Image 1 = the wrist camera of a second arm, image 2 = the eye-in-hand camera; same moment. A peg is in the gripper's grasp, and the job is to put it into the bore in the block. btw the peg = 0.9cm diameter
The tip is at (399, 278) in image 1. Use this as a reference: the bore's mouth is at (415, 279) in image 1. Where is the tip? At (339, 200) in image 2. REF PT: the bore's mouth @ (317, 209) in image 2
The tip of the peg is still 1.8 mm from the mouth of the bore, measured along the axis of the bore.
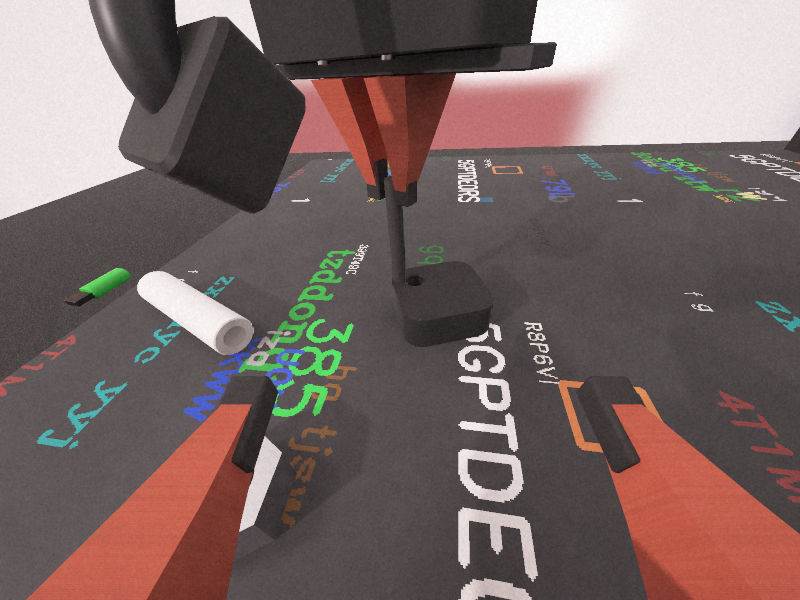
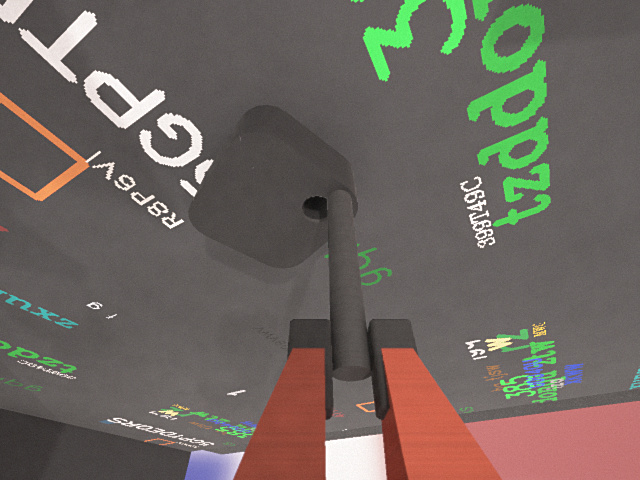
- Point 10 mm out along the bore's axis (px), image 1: (414, 266)
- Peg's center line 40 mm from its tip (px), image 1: (395, 219)
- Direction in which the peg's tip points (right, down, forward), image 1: [0.06, 0.77, 0.64]
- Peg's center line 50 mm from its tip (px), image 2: (348, 323)
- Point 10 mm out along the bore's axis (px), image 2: (316, 227)
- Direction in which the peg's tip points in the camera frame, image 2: [0.00, -0.71, 0.70]
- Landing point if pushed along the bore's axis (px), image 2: (338, 197)
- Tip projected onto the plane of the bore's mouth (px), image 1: (399, 280)
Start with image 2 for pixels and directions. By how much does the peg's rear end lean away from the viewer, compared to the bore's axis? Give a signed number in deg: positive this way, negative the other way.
0
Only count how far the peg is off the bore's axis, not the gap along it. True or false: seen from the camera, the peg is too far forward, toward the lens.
True
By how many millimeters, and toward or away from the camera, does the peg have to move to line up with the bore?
5.6 mm away from the camera.
